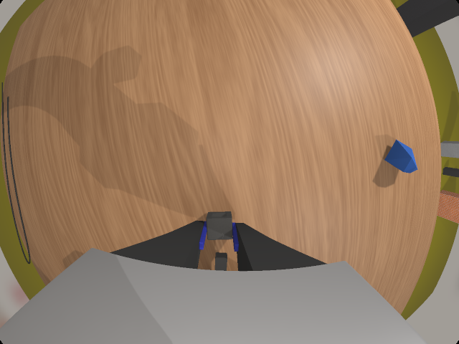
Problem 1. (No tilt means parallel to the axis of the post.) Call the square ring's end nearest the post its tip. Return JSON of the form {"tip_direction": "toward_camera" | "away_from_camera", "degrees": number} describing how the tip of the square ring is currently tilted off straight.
{"tip_direction": "toward_camera", "degrees": 5.1}

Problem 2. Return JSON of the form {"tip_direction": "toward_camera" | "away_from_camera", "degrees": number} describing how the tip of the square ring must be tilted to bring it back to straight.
{"tip_direction": "away_from_camera", "degrees": 5.1}

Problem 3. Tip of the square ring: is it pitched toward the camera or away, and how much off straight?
Toward, 5.1°

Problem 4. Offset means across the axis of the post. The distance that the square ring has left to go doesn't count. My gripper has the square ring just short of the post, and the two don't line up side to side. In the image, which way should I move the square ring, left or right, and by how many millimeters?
Right, 2 mm

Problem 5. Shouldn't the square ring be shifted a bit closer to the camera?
Yes

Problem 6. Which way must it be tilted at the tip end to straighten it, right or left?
left
